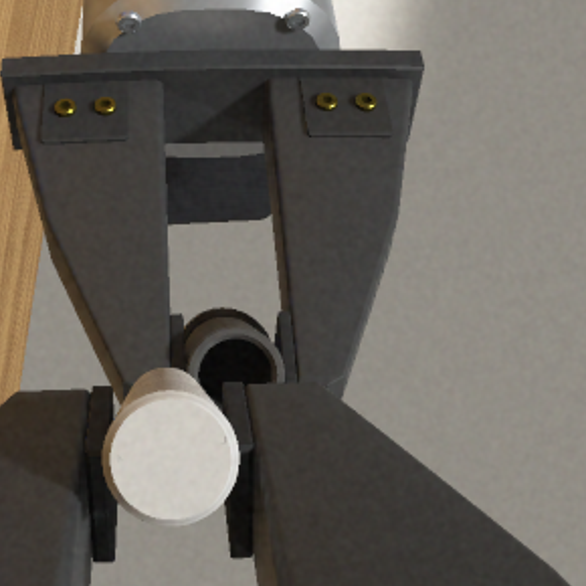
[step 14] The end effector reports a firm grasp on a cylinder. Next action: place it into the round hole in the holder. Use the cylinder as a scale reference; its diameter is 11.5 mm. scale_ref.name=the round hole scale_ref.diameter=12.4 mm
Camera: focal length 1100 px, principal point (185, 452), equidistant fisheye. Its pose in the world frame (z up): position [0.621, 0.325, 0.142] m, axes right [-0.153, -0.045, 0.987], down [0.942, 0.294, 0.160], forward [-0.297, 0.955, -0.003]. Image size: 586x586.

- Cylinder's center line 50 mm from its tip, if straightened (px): (167, 469)
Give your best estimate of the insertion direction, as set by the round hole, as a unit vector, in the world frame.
[-0.45, 0.89, -0.05]
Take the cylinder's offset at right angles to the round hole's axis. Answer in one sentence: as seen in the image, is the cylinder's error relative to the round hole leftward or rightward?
Its error is leftward.
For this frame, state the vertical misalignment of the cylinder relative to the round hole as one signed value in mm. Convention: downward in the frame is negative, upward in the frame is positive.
-2.3 mm
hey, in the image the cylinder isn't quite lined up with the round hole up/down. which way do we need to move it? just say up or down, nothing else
up
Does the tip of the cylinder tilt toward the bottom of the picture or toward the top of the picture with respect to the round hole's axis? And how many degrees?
Down, 4°
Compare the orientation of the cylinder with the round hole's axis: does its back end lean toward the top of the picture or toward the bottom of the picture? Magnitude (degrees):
Up, 4°
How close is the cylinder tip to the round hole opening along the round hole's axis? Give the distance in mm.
Unclear when looking along the axis: probably 8 to 28 mm. A side view would settle it.
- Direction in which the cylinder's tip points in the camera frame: [-0.02, -0.10, 0.99]
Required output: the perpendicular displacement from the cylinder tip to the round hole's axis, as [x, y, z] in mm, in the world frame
[-3.9, -1.3, 11.1]
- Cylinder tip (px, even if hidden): (166, 406)
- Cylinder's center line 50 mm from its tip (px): (168, 437)
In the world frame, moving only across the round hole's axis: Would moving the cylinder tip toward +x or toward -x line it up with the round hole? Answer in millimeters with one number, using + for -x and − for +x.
3.9
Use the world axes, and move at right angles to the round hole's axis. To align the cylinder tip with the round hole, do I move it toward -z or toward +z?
+z
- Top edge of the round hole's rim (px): (235, 338)
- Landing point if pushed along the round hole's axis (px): (165, 389)
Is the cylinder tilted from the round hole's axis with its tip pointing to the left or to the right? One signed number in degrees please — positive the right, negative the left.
0
